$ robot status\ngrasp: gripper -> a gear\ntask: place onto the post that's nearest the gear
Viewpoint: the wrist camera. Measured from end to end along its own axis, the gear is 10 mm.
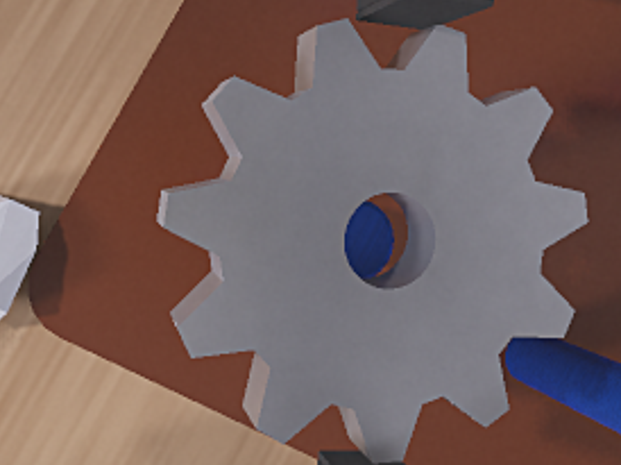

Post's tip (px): (355, 241)
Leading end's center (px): (366, 233)
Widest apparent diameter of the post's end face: 74 px
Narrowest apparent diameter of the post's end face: 70 px
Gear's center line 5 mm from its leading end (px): (378, 237)
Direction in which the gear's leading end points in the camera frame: [-0.28, -0.03, 0.96]
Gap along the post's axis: 2.0 mm
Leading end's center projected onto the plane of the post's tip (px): (361, 232)
